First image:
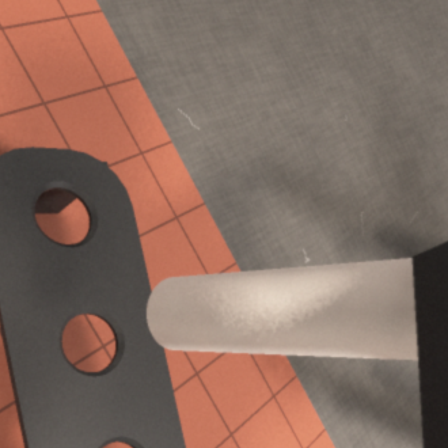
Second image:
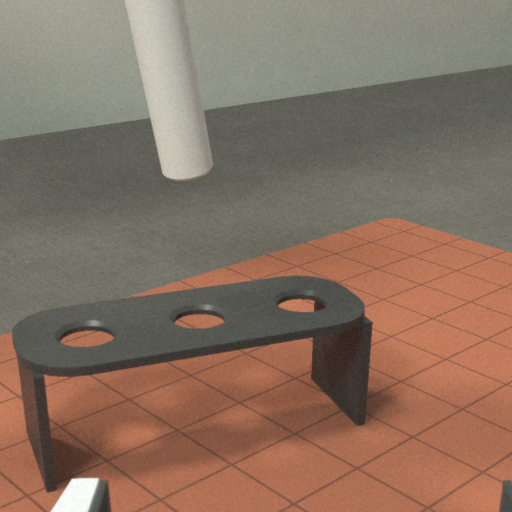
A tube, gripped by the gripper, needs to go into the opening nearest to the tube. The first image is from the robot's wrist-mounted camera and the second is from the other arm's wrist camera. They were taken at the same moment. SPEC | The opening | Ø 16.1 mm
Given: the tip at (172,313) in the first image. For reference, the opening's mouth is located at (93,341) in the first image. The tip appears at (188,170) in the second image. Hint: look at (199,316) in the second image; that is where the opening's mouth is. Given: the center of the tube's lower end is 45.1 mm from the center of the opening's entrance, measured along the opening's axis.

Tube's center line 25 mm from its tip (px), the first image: (263,311)
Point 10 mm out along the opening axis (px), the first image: (110,335)
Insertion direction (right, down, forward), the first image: [-0.63, 0.19, 0.75]
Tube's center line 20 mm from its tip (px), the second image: (175,104)
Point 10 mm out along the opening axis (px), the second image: (198,286)
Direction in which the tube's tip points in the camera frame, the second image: [0.12, 0.79, 0.60]
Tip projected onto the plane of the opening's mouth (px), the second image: (191,312)
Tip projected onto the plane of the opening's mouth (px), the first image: (80,348)
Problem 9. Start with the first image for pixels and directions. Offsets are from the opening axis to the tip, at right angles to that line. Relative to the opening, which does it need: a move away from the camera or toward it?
away
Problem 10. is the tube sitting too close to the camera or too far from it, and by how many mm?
too close to the camera, 4.0 mm
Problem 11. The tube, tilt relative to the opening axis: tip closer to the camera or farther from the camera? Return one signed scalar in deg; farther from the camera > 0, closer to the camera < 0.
-4
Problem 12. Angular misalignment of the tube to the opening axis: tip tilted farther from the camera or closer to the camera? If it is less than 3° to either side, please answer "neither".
Closer
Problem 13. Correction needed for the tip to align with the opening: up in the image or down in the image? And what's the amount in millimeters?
0.5 mm up
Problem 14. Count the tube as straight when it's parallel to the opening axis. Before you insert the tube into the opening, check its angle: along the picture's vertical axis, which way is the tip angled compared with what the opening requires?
Up
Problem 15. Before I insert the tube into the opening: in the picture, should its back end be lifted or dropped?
Lifted
